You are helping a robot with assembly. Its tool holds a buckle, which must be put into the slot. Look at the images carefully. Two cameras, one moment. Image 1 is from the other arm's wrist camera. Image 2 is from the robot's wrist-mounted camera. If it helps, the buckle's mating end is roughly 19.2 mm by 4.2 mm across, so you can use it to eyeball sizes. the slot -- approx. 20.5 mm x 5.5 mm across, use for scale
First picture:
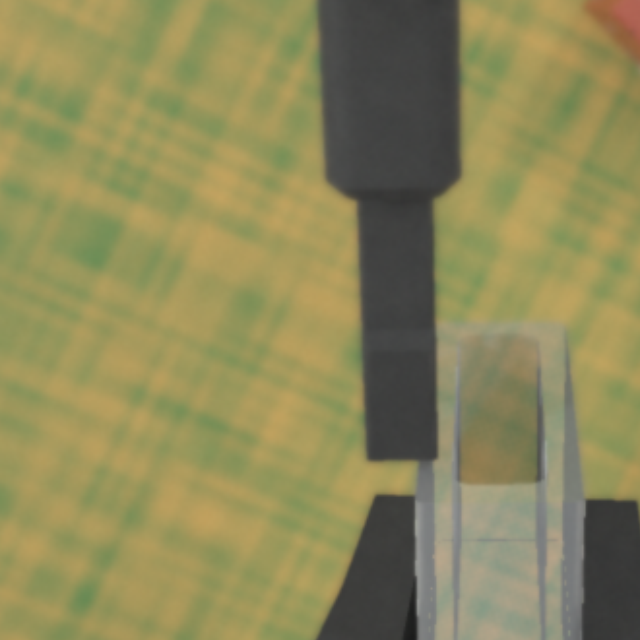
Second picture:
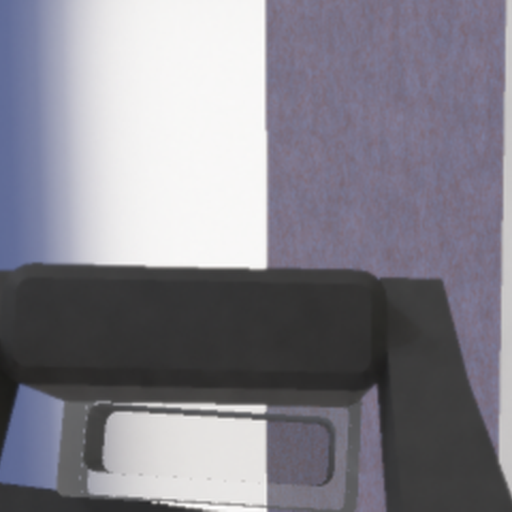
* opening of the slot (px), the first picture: (499, 401)
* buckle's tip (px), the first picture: (404, 393)
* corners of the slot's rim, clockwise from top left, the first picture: (458, 334), (538, 333), (548, 484), (451, 484)
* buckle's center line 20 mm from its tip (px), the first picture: (395, 83)
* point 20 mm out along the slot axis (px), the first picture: (498, 94)
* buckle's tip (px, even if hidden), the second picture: (214, 369)
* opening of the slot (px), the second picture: (210, 444)
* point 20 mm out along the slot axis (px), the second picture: (200, 437)
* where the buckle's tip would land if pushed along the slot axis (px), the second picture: (214, 370)
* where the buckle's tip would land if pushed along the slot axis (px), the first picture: (404, 402)
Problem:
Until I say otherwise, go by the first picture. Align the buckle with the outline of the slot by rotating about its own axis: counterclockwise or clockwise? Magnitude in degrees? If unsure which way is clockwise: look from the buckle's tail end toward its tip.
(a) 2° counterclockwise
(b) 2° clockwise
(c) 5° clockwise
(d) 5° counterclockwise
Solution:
b
